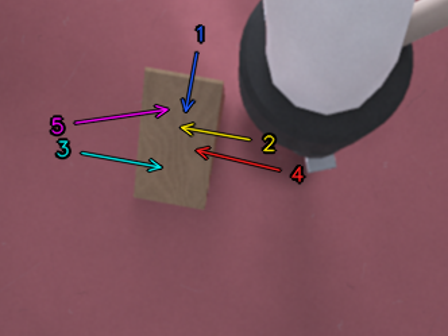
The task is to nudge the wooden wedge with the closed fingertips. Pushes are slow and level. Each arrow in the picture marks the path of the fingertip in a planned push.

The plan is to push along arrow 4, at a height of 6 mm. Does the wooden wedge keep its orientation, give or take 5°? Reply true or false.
false
